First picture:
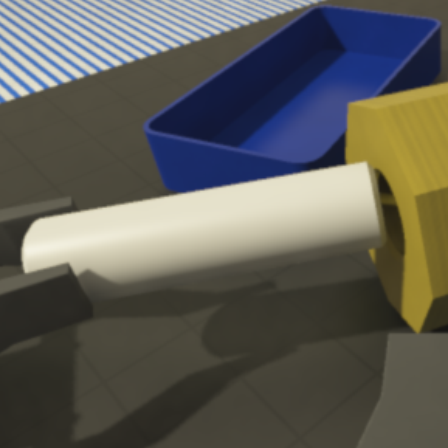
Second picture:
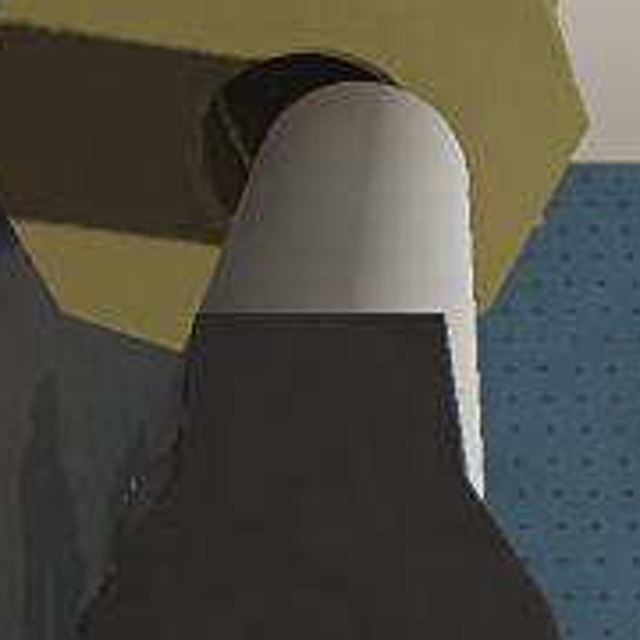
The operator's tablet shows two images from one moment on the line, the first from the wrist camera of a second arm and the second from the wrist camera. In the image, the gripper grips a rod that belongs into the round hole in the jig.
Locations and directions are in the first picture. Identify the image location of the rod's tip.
(379, 203)
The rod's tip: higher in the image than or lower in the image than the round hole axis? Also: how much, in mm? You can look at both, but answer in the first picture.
Higher, 5 mm
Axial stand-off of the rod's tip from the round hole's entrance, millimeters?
3 mm
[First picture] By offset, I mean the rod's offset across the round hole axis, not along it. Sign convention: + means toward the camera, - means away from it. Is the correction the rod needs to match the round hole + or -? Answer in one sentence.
The correction is -.
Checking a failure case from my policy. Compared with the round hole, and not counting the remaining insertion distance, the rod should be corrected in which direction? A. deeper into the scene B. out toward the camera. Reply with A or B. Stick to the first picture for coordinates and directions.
A
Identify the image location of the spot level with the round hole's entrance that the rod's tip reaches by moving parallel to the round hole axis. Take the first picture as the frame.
(388, 201)
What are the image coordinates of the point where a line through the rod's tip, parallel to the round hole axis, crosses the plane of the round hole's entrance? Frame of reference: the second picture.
(360, 169)
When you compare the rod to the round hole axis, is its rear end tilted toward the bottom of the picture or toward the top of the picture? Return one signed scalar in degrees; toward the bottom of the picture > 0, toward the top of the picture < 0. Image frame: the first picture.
-4.9
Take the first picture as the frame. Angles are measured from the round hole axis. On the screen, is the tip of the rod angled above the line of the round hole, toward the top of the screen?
No
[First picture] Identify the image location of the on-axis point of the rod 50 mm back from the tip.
(235, 230)
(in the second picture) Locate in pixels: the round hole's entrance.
(305, 156)
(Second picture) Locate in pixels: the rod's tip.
(361, 180)
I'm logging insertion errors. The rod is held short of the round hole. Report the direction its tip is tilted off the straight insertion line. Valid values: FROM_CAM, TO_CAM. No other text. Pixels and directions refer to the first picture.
TO_CAM
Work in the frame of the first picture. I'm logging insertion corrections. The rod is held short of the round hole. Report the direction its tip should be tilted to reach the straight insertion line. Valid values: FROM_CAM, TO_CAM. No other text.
FROM_CAM
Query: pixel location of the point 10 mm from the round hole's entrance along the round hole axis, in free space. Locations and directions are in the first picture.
(361, 222)
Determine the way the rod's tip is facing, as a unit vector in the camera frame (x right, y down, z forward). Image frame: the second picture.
[0.07, -0.25, 0.97]
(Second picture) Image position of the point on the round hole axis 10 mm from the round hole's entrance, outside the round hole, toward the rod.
(305, 191)
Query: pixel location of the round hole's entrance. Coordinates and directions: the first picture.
(387, 215)
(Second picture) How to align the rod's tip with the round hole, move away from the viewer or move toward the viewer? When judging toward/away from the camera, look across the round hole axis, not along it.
Toward
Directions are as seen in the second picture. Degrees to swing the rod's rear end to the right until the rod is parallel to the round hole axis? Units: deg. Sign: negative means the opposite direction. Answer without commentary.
3.8
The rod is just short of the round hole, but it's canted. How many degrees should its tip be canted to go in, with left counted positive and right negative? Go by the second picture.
+3.8°
